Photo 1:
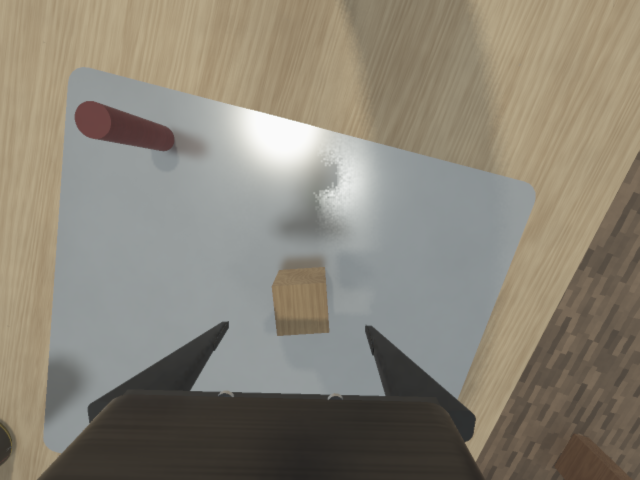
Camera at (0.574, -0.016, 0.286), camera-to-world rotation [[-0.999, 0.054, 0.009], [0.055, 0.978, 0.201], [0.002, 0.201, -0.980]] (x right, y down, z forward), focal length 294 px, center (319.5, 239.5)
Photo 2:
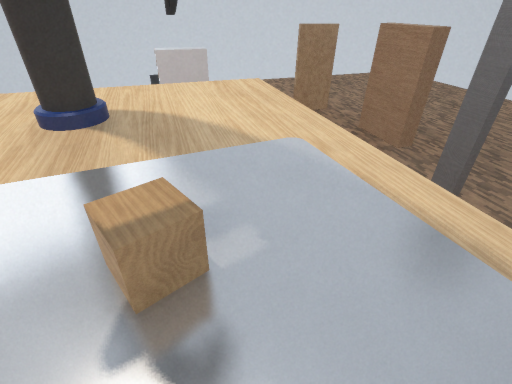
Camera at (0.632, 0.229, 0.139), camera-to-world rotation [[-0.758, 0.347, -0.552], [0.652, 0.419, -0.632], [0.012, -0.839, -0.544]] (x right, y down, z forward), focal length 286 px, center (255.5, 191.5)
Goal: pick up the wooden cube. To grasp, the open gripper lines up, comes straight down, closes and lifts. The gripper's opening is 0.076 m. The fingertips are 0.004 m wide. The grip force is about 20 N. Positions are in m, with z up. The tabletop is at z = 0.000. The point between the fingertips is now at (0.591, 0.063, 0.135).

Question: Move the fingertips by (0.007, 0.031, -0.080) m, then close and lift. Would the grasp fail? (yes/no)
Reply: yes

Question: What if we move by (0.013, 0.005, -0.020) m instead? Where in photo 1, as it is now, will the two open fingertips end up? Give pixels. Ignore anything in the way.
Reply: (218, 317) and (339, 320)

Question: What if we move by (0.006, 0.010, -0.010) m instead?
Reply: (225, 332) and (352, 335)

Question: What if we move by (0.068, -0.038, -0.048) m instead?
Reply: (145, 246) and (255, 249)

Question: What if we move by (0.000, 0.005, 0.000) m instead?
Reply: (230, 332) and (365, 335)
